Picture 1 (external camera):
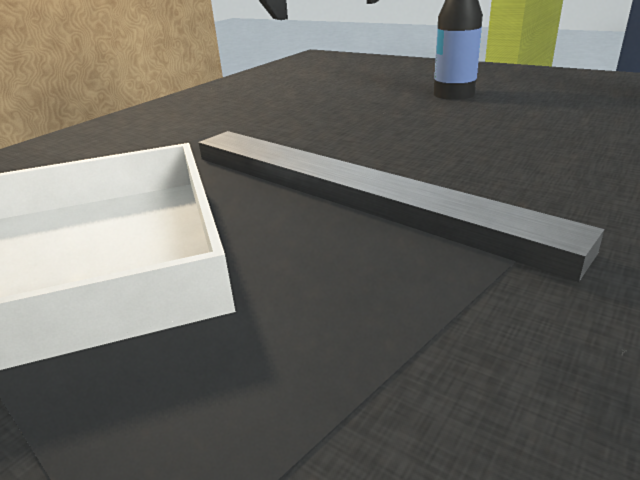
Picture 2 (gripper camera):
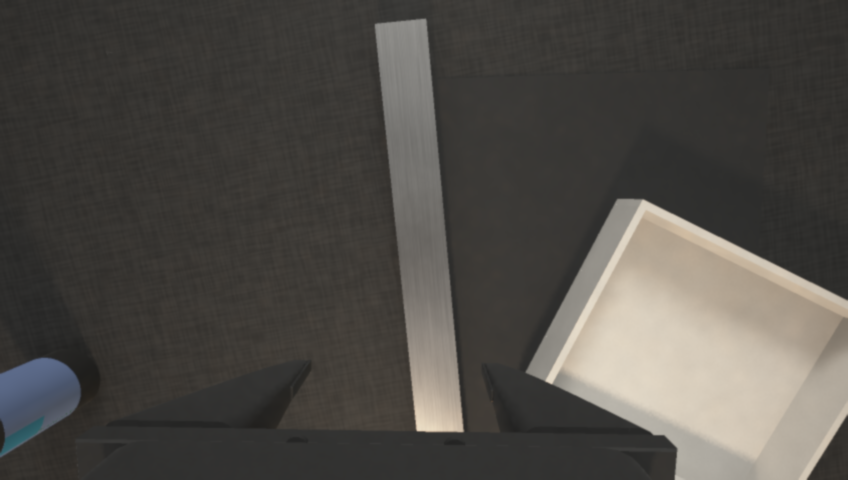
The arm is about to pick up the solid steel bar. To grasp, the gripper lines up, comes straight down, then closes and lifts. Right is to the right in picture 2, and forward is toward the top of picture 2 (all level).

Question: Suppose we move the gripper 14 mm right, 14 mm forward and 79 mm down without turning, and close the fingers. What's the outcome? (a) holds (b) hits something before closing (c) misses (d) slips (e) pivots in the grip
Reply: c
